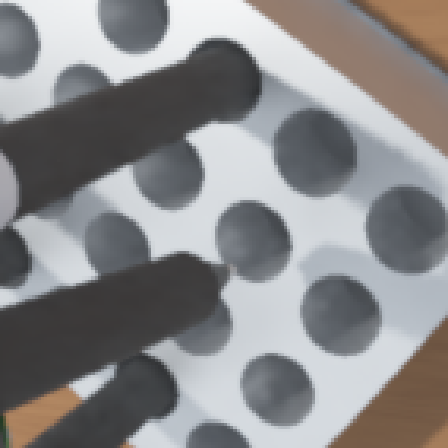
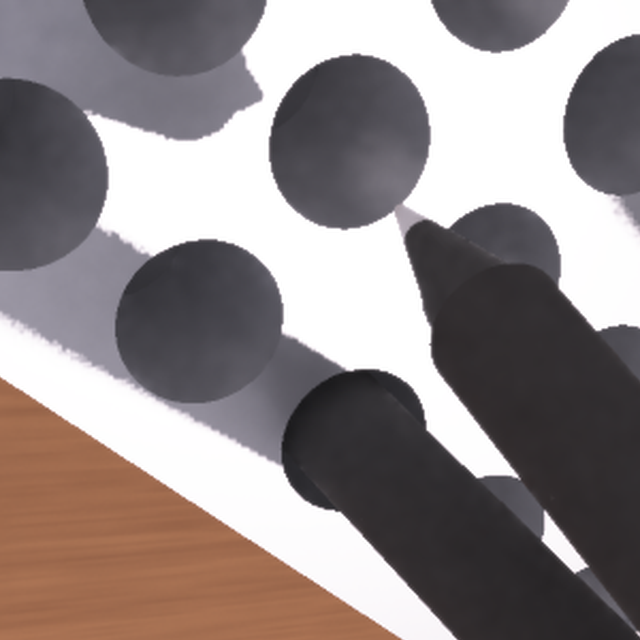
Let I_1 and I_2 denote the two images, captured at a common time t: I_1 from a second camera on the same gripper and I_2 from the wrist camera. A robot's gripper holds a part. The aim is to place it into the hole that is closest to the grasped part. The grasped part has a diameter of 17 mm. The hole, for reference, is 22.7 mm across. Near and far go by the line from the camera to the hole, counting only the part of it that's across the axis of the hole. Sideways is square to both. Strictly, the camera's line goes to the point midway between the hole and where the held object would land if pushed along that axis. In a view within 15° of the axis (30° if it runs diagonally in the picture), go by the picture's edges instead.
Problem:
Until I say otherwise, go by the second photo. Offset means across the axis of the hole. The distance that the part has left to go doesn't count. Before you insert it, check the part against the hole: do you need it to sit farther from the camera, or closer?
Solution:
Farther
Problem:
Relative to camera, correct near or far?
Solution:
Far
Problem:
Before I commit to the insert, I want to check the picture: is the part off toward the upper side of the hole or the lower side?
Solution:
It's off toward the lower side in the picture.
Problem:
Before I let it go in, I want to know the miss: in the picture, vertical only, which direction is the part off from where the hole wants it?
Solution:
Down
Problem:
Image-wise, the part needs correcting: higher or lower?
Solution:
Higher
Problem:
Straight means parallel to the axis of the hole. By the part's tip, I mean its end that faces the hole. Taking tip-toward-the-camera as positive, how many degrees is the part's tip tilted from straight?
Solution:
6 degrees
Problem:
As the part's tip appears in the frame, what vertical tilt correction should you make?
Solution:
Tip tilted down
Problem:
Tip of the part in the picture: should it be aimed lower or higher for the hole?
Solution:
lower
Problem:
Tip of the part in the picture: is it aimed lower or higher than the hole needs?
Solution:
higher
